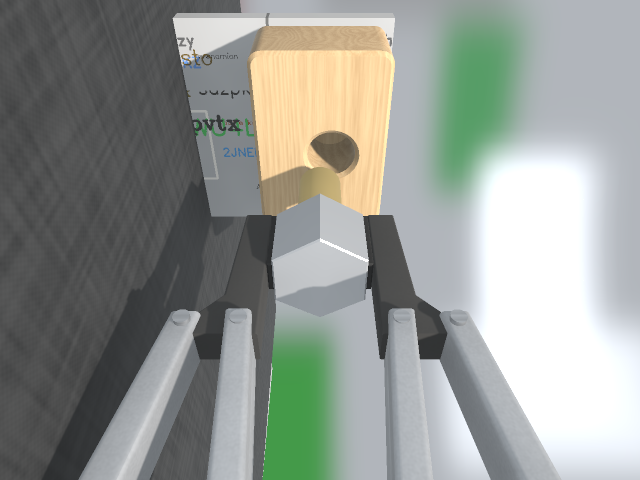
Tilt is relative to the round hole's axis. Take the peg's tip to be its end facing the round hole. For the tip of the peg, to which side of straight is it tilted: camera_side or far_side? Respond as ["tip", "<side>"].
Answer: ["tip", "far_side"]

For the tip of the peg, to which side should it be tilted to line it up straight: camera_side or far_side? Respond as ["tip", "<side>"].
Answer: ["tip", "camera_side"]

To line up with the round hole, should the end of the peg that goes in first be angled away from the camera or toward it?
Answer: toward

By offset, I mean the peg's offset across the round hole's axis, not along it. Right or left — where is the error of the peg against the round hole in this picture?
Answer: Left

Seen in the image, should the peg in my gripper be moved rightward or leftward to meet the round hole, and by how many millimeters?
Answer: Rightward, 4.7 mm

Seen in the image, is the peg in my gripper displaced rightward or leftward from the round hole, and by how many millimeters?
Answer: Leftward, 4.7 mm

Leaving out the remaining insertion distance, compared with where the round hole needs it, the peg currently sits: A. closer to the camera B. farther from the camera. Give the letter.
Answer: B
